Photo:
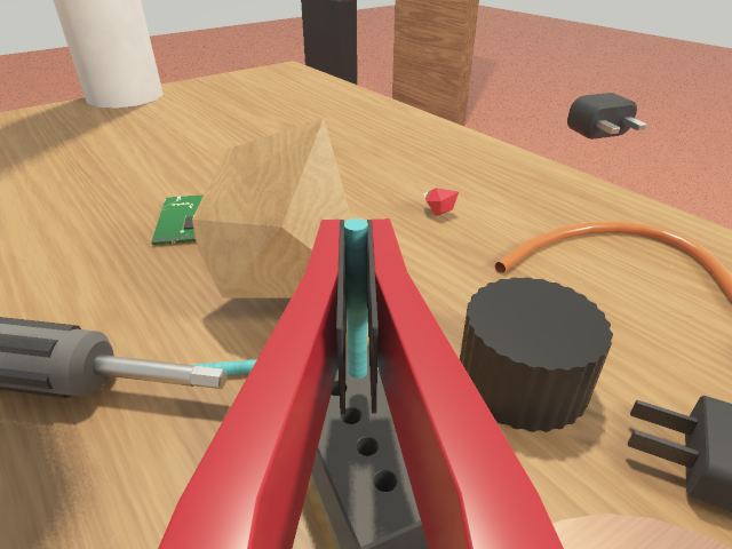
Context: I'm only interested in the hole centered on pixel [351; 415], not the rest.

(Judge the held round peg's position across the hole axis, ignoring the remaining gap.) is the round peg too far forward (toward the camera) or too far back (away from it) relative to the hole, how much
too far back, 7.5 mm

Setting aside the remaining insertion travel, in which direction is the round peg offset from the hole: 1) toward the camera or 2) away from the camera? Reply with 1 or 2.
2

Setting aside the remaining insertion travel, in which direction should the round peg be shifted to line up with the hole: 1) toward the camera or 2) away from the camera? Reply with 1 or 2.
1

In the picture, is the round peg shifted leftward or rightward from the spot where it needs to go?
It's shifted rightward.

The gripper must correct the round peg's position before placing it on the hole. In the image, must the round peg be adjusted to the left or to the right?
To the left
